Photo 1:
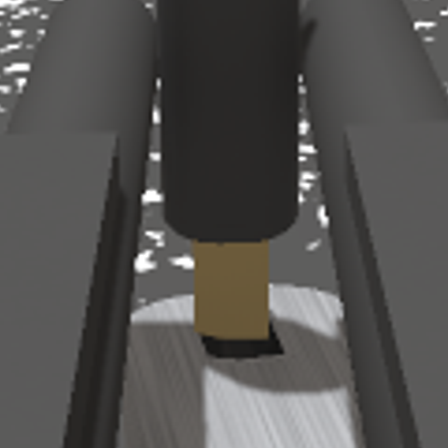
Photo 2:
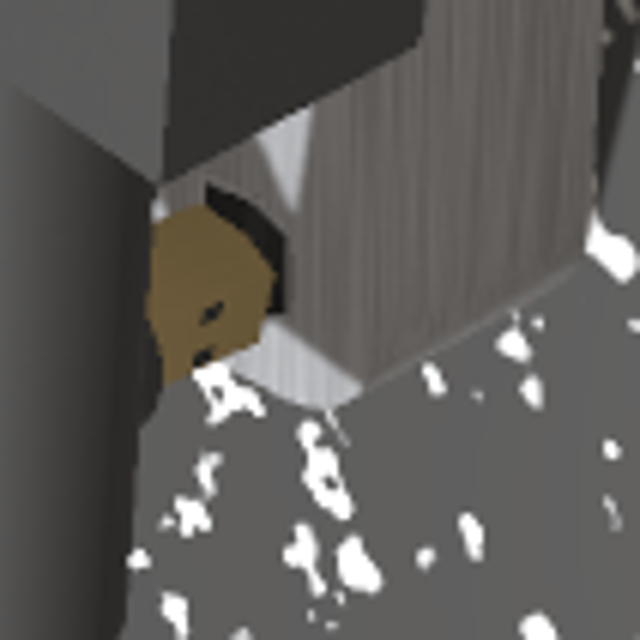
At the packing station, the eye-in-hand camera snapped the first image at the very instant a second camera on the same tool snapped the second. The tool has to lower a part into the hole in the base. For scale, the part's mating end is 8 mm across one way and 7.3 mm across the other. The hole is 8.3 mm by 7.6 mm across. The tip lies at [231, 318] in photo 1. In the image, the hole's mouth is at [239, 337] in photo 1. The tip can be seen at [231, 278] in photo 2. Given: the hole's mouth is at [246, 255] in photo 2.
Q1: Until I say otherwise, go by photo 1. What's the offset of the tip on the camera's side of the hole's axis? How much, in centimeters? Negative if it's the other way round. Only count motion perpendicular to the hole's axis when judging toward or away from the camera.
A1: -0.06

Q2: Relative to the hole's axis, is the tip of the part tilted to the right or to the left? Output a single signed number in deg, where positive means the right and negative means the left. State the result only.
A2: 0

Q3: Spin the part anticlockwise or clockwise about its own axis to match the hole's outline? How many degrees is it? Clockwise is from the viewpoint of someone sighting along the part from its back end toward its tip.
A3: anticlockwise, 11°

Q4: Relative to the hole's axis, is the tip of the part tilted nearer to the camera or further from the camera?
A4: further

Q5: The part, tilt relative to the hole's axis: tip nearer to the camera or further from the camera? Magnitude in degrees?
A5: further, 3°
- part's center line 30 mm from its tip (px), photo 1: [229, 50]
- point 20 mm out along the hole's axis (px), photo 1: [237, 162]
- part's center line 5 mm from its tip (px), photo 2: [176, 302]
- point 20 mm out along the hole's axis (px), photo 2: [16, 365]
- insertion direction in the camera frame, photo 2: [0.78, -0.37, 0.51]
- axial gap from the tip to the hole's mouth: 0.20 cm
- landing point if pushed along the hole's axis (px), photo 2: [252, 268]
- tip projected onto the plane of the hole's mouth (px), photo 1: [231, 334]
